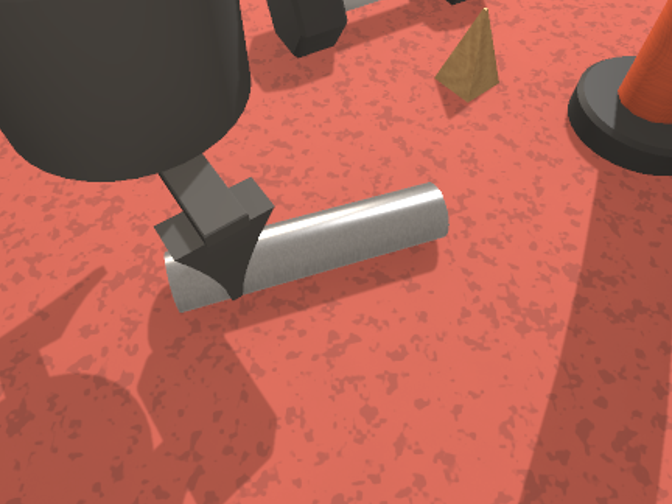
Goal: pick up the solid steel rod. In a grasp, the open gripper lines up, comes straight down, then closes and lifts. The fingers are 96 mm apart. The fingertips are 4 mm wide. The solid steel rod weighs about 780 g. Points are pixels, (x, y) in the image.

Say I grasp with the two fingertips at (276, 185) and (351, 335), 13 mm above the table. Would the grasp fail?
No.
